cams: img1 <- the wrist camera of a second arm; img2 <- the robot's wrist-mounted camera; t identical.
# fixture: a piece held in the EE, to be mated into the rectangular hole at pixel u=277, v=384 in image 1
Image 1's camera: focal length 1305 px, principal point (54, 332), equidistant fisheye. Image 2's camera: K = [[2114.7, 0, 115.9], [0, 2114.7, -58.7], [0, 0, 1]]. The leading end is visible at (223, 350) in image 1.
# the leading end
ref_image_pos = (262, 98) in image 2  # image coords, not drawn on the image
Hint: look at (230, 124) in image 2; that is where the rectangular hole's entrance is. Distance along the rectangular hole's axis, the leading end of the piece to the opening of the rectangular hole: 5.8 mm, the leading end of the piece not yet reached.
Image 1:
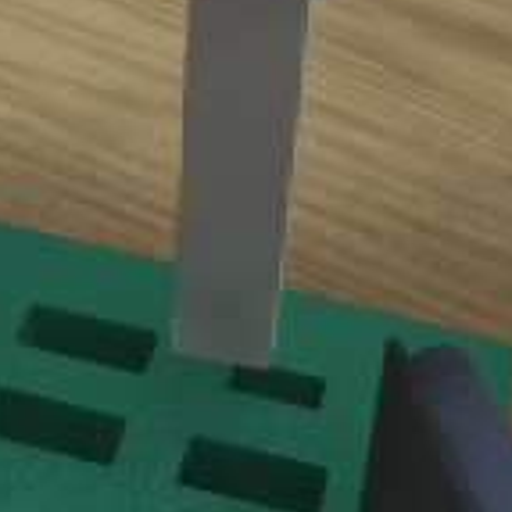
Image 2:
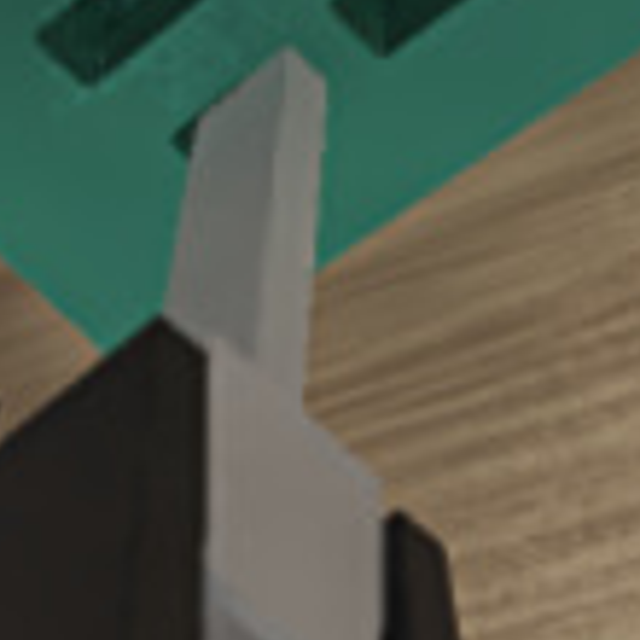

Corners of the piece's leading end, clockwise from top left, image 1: (183, 331), (270, 346), (264, 370), (175, 354)
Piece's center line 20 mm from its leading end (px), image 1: (233, 226)
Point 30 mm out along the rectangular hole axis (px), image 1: (316, 207)
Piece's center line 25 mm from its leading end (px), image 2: (244, 237)
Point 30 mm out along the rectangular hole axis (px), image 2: (183, 296)
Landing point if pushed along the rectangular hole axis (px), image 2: (269, 69)
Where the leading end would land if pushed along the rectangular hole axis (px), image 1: (217, 381)
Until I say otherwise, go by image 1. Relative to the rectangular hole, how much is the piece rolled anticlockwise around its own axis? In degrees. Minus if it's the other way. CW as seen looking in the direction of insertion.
1
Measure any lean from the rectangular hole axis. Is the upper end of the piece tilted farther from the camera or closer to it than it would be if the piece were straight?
farther
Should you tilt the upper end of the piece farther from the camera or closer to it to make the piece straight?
closer
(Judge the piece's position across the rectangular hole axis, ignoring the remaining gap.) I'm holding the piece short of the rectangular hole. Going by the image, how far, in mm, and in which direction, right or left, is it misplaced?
7.8 mm, left
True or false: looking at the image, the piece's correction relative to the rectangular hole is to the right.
True
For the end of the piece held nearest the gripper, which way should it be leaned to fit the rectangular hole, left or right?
right
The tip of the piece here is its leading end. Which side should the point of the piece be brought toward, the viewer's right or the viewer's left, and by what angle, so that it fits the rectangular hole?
The viewer's left, 4°
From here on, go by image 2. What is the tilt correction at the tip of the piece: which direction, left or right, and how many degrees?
Right, 3°
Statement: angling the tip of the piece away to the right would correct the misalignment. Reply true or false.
true
